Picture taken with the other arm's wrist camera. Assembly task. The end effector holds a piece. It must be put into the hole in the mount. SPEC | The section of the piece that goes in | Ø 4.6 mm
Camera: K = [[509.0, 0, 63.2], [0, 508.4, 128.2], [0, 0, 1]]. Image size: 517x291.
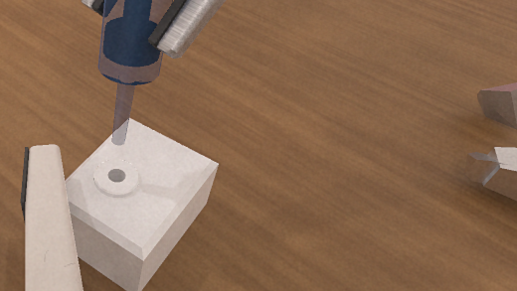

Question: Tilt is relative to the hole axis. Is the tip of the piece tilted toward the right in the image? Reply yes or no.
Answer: no
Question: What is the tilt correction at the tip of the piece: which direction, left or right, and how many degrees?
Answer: Right, 2.1°
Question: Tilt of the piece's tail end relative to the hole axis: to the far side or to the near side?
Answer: Far side
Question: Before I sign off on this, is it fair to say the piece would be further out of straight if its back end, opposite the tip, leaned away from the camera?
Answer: Yes
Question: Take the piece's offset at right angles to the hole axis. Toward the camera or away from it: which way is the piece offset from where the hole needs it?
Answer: Away
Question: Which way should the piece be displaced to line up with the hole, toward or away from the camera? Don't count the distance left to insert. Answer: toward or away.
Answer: toward
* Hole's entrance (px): [116, 175]
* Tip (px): [118, 141]
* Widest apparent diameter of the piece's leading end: 13 px
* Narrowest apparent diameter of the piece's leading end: 8 px
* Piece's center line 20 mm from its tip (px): [126, 81]
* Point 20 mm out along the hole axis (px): [121, 128]
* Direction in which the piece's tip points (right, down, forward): [-0.04, 0.78, 0.62]
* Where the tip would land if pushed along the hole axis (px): [115, 172]
